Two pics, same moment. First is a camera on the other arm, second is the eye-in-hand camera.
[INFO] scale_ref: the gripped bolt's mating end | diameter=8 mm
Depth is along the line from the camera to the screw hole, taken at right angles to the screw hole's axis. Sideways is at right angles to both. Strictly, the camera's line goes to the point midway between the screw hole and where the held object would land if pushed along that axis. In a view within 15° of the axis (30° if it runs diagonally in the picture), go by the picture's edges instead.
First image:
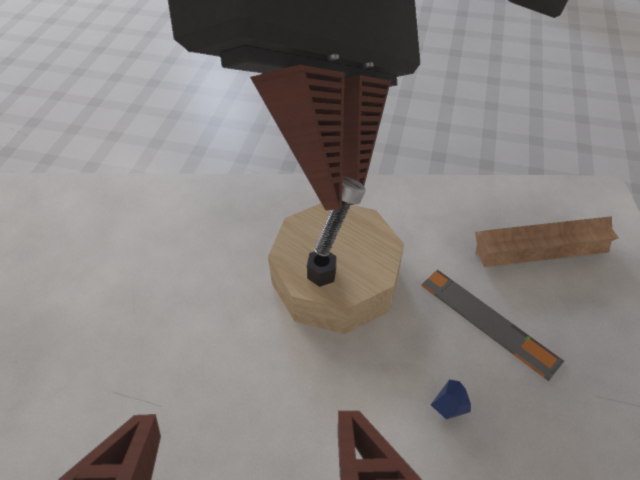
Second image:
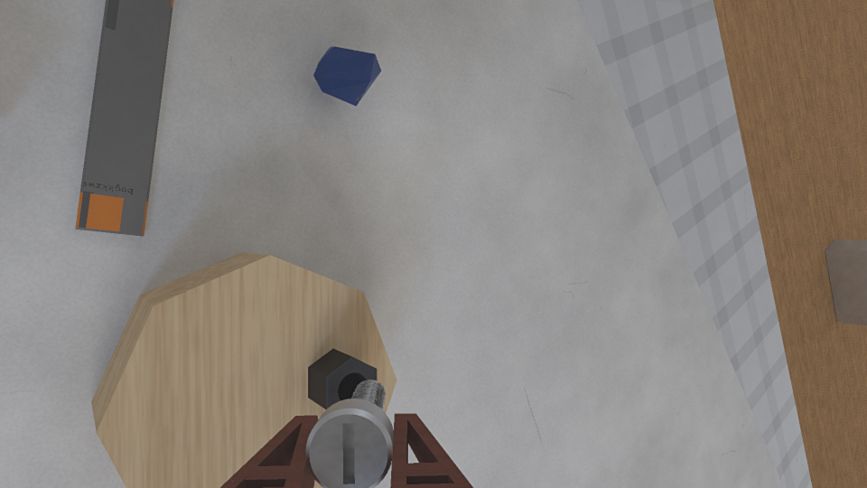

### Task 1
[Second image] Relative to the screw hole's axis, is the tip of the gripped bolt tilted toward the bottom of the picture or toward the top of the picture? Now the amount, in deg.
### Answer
up, 15°
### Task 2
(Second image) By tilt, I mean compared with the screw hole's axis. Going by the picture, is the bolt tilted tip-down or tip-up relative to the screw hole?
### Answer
tip-up
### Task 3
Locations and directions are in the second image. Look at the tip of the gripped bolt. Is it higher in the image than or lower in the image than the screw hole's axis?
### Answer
higher
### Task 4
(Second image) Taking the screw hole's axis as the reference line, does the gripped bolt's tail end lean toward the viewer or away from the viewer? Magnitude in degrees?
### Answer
toward, 30°
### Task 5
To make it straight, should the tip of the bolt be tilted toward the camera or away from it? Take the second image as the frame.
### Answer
The tip should be tilted 30° toward the camera.
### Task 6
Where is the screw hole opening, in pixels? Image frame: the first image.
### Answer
[321, 260]
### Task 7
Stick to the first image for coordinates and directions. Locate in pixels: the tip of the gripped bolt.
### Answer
[321, 252]
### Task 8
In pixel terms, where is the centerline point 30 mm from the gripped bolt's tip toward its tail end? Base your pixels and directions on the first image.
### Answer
[344, 200]
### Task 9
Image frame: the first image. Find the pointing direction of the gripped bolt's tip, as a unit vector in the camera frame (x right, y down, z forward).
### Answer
[-0.37, 0.83, 0.41]
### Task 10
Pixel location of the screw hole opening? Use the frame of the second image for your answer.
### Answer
[353, 389]
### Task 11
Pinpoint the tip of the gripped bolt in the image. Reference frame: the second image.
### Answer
[369, 395]
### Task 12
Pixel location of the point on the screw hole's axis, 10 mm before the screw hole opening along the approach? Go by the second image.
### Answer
[371, 398]
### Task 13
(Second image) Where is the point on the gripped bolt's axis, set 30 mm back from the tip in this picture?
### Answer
[355, 435]
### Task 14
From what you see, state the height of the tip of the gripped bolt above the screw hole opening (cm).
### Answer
0.8 cm
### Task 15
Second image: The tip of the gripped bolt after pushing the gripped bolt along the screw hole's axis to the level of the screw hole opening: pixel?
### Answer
[355, 387]
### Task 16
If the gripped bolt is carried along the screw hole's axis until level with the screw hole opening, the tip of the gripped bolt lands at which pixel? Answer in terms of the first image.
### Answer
[321, 261]
